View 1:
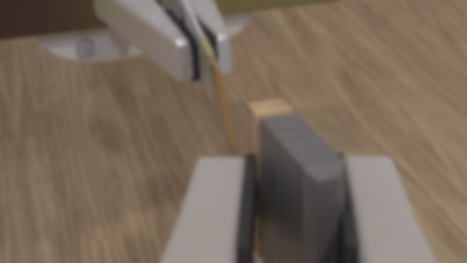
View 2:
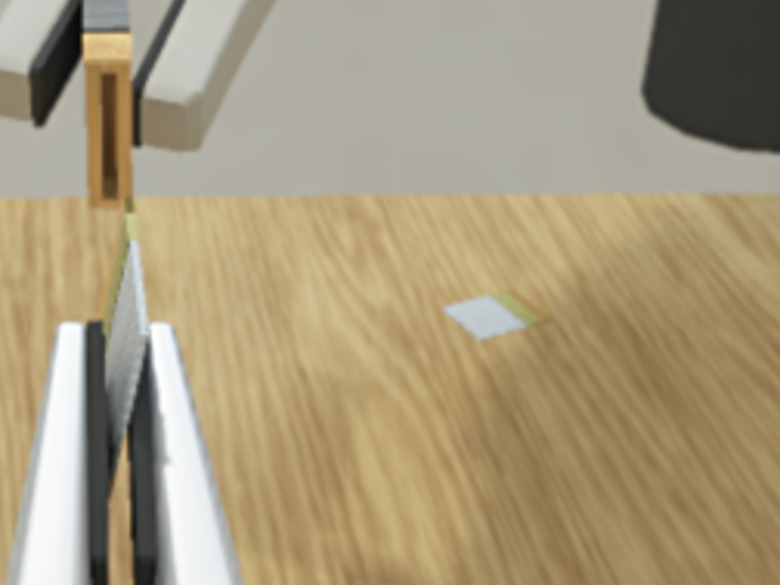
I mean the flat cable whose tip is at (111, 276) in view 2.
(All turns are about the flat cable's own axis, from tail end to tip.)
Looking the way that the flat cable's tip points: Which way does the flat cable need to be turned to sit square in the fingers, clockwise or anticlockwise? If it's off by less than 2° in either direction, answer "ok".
anticlockwise

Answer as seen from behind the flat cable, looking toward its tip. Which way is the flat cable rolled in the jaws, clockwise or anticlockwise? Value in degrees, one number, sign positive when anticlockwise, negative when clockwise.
-10

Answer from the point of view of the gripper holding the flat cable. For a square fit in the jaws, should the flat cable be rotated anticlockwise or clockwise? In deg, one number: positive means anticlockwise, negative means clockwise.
+10

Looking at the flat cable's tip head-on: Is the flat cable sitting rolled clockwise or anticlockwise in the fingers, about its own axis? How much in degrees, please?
10° anticlockwise
